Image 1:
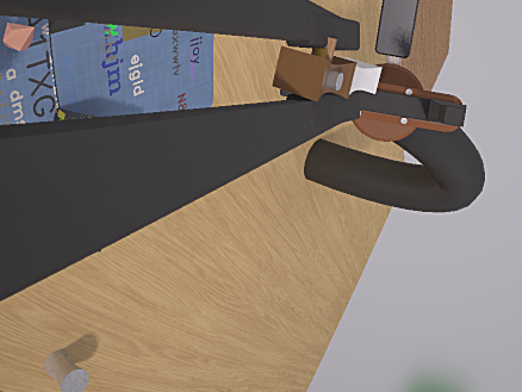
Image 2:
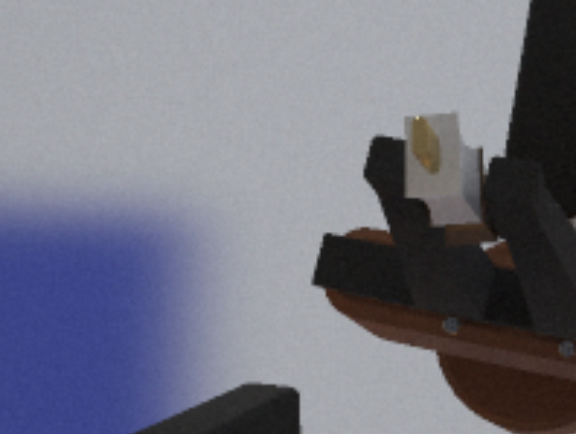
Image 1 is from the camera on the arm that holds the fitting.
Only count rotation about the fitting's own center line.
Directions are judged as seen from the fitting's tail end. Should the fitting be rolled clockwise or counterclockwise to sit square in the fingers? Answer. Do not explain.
Counterclockwise
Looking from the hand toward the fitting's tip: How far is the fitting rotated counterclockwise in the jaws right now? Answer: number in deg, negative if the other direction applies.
-15
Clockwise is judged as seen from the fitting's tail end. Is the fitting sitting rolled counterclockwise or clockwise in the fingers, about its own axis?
Clockwise
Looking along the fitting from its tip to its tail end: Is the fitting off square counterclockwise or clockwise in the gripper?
Counterclockwise
